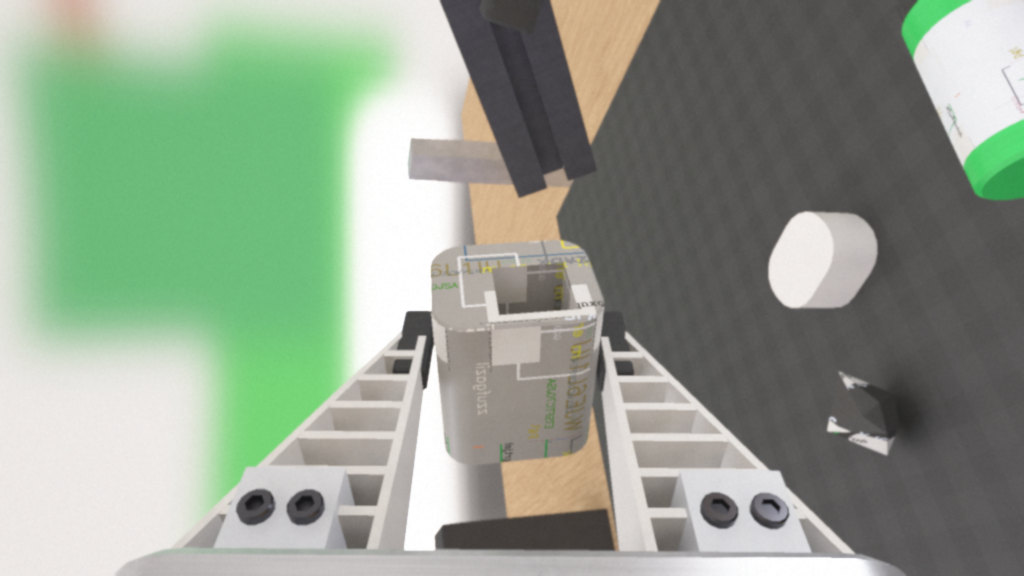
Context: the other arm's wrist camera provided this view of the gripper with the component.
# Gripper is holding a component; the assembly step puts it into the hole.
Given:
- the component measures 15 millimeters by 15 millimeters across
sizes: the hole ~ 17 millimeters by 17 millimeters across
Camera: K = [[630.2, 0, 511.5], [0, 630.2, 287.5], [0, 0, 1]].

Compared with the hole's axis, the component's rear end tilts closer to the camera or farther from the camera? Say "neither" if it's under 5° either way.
closer
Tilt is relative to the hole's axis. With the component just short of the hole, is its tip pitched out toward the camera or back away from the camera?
Back away from the camera
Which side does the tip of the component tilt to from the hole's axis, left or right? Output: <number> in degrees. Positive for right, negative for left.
17.6
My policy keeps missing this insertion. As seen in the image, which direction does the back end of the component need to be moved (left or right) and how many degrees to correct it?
Right, 17.6 degrees
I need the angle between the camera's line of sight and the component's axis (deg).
54.8°
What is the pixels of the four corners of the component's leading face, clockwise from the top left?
x=507, y=153, x=579, y=127, x=597, y=170, x=518, y=198
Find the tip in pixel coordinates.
x=550, y=161
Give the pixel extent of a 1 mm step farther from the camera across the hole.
2.8
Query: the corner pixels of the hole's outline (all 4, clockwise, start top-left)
x=491, y=267, x=563, y=262, x=578, y=309, x=498, y=315
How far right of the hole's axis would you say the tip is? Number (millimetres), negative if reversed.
2.5
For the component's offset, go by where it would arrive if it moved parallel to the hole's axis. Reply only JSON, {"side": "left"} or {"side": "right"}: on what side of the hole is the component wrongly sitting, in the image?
{"side": "right"}
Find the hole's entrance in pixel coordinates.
x=533, y=287
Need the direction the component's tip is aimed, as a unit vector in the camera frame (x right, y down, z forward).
[0.31, 0.65, 0.70]
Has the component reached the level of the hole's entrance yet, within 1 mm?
no
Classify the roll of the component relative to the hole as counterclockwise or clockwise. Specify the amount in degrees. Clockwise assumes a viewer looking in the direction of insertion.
0.0°
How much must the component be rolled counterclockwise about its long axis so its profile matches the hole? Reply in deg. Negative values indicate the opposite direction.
0.0
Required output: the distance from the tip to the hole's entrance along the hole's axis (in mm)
31.0 mm
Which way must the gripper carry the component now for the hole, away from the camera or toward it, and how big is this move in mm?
Away from the camera, 0.7 mm.
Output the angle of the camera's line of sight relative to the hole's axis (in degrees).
52.1°
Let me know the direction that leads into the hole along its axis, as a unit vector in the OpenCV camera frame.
[0.00, 0.79, 0.61]
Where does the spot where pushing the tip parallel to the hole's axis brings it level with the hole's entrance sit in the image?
x=544, y=290
